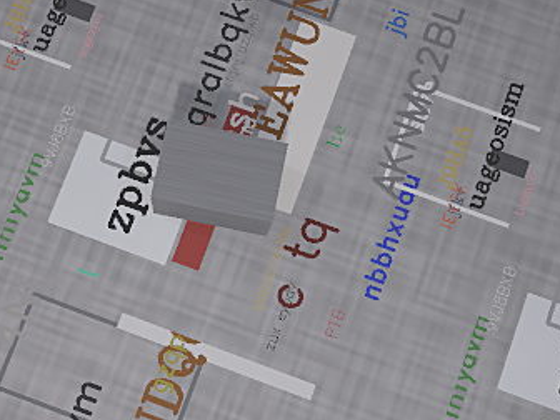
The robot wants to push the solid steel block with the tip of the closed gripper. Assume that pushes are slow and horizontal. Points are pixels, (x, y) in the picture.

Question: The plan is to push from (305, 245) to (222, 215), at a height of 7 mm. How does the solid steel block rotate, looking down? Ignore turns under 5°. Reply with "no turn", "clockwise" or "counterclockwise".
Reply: clockwise
